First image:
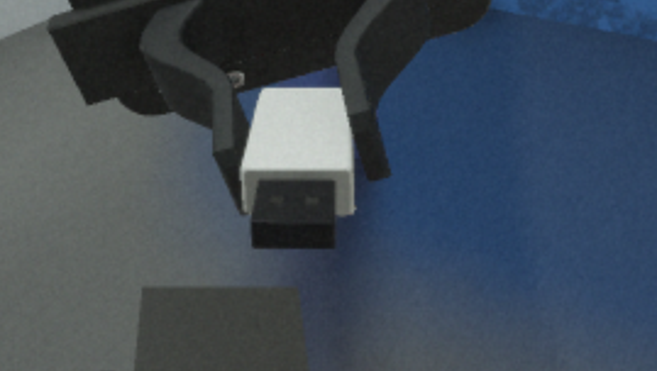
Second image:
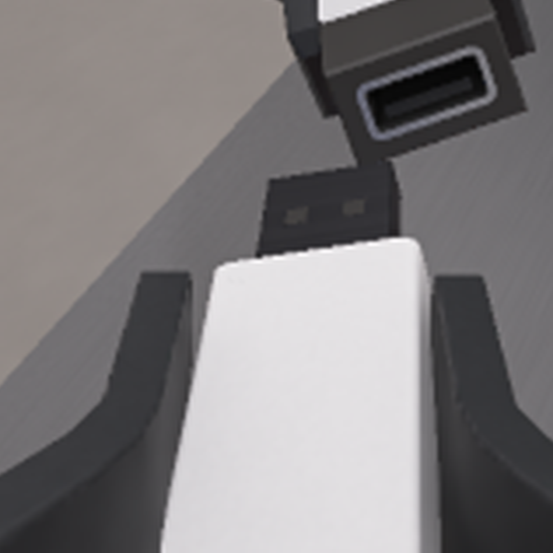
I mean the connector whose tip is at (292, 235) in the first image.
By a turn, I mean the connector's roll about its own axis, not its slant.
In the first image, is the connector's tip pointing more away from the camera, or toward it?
toward
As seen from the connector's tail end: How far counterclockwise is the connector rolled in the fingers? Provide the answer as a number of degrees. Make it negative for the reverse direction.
14
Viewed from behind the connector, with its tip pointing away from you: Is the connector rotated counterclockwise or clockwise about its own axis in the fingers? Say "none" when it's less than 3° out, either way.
counterclockwise
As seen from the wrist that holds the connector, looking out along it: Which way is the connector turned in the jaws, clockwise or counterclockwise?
counterclockwise
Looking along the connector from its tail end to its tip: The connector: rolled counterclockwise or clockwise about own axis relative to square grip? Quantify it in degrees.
14° counterclockwise
